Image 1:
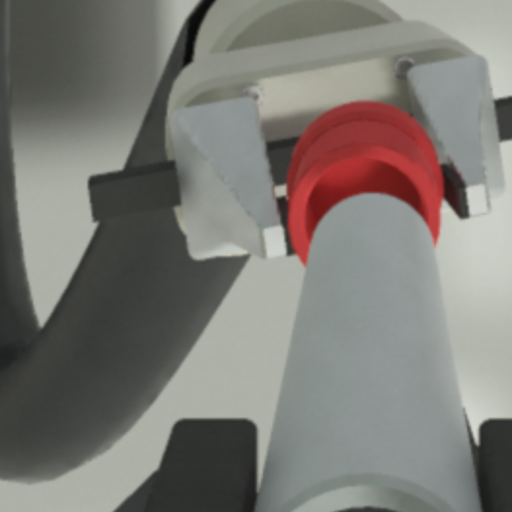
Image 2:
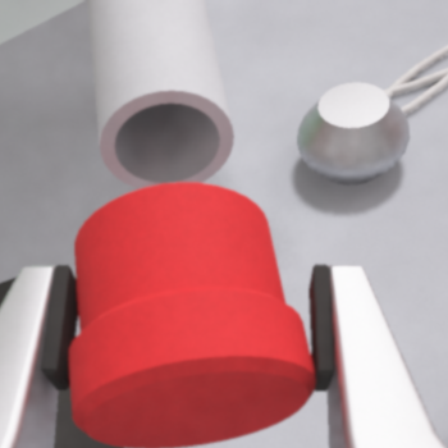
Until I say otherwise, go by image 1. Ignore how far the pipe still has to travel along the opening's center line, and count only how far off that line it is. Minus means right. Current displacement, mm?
-1.2 mm

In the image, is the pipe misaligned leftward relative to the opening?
No

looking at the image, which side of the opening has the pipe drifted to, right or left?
right

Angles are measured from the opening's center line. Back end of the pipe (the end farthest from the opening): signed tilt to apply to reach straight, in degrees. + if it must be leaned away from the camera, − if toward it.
4.0°

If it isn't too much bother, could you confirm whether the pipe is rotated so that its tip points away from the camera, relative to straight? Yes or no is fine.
Yes
